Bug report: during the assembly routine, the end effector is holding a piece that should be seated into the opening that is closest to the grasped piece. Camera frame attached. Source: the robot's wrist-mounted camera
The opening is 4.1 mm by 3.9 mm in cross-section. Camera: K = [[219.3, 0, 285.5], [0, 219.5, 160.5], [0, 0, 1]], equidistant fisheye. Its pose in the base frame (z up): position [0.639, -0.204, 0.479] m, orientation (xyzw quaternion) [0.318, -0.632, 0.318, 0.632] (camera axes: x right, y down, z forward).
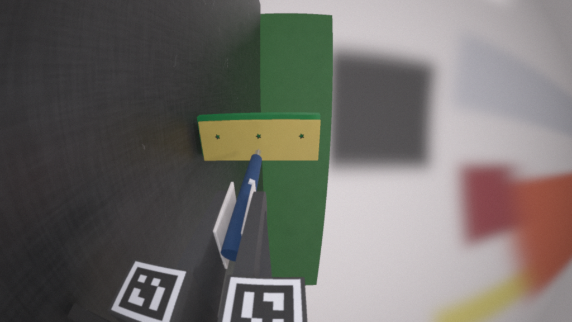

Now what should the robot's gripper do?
Turn the piece 27° counterclockwise, as seen from its back end. Move the piece 2.6 mm left and 7.0 mm towards the camera. Then slide it straight in.

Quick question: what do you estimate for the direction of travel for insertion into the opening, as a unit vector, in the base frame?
[-0.16, -0.99, 0.00]

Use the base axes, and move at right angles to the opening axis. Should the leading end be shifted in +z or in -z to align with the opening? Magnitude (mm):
-z, 0.3 mm

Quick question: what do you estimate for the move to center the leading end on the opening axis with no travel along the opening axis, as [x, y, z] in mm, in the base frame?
[7.4, -1.2, -0.3]

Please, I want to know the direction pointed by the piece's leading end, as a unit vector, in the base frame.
[-0.16, -0.99, 0.00]
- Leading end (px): [258, 151]
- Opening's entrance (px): [258, 136]
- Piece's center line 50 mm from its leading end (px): [246, 199]
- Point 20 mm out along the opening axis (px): [254, 149]
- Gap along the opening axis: 6.4 mm
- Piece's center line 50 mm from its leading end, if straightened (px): [246, 199]
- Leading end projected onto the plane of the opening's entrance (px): [259, 146]
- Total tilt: 0°
